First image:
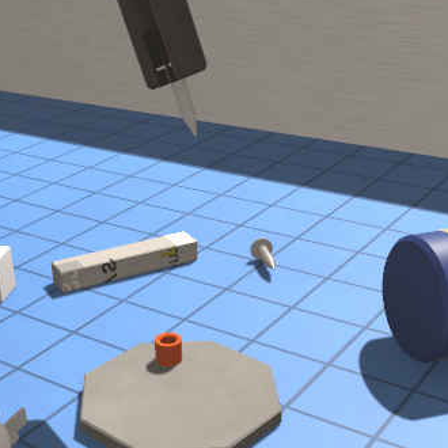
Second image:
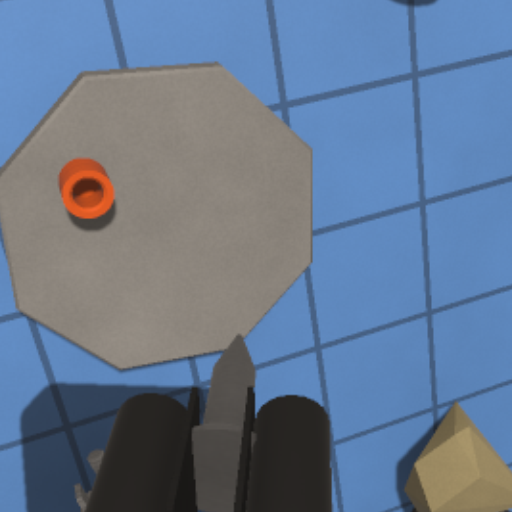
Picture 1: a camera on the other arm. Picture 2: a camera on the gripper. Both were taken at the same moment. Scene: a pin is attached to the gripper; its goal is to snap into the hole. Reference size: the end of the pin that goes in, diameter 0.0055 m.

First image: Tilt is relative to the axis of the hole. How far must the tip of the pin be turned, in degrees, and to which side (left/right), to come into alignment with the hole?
17 degrees, left

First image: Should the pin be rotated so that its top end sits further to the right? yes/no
yes

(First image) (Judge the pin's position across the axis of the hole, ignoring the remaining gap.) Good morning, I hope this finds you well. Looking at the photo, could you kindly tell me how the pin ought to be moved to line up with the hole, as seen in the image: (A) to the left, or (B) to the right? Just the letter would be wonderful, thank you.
A

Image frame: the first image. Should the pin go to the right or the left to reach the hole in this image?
The left

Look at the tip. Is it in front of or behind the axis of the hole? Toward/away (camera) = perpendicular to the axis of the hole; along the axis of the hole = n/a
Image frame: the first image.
In front

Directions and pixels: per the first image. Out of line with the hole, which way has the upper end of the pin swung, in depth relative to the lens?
Away from the lens

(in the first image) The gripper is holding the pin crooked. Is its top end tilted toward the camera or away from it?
away
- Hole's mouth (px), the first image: (168, 339)
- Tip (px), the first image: (195, 135)
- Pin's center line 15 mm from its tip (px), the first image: (182, 94)
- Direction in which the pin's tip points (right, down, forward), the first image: [0.34, 0.89, 0.31]
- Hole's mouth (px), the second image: (88, 194)
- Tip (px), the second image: (239, 336)
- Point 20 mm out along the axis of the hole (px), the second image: (100, 226)
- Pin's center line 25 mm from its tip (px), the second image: (221, 465)
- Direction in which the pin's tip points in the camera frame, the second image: [0.01, -0.49, 0.87]
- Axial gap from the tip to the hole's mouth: 85.1 mm
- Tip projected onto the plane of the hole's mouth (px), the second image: (133, 157)
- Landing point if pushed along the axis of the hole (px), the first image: (199, 340)

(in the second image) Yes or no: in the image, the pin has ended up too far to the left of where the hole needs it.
No

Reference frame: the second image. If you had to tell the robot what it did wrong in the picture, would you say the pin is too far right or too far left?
I'd say it's too far right.
